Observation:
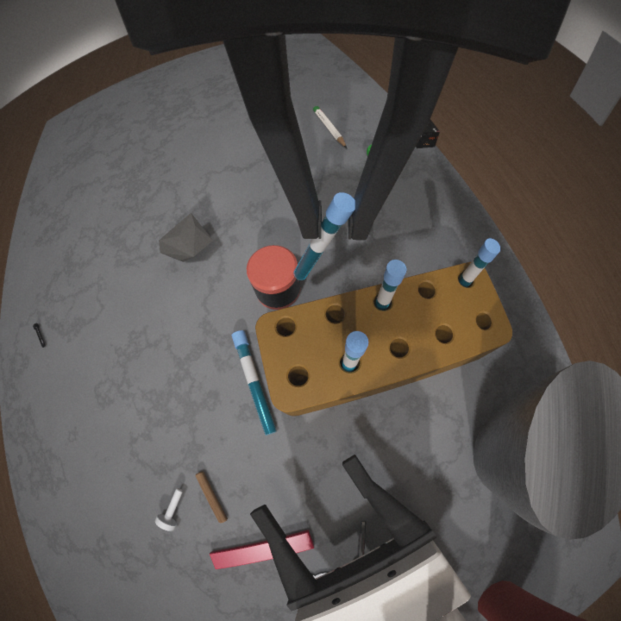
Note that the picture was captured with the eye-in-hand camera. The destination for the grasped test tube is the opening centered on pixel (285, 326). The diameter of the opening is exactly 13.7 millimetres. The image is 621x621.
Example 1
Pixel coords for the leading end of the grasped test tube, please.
(299, 274)
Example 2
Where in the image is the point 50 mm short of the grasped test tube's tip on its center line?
(321, 240)
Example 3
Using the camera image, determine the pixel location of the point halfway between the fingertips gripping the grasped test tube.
(334, 227)
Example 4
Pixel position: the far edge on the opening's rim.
(283, 317)
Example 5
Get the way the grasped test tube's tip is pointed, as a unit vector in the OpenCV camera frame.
[-0.28, 0.31, 0.91]
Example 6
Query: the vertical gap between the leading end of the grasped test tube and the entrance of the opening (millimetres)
7.7 mm
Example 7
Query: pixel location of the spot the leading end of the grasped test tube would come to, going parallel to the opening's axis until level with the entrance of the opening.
(300, 279)
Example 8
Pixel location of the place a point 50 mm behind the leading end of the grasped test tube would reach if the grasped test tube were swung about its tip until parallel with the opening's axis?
(294, 235)
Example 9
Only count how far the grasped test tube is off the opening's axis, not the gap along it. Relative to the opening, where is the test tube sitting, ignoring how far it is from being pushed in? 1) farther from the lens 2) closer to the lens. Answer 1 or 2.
1
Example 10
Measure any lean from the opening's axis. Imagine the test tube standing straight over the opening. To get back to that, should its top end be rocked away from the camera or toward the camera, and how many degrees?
Away from the camera, 7 degrees.
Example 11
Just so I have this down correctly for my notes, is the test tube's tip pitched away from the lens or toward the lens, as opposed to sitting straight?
Away
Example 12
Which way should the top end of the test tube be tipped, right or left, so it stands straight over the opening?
It should be tipped left.
